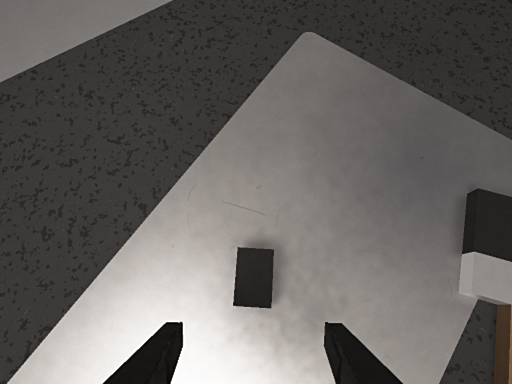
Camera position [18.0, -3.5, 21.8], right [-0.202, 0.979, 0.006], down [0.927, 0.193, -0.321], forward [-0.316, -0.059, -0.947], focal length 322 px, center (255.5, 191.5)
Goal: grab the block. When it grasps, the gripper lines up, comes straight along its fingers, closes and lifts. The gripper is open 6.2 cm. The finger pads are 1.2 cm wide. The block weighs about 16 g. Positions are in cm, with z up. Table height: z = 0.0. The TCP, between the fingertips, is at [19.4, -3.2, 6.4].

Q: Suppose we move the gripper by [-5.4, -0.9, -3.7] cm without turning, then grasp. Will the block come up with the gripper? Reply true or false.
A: false

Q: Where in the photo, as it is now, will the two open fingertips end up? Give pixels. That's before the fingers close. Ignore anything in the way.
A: [206, 228] and [309, 228]
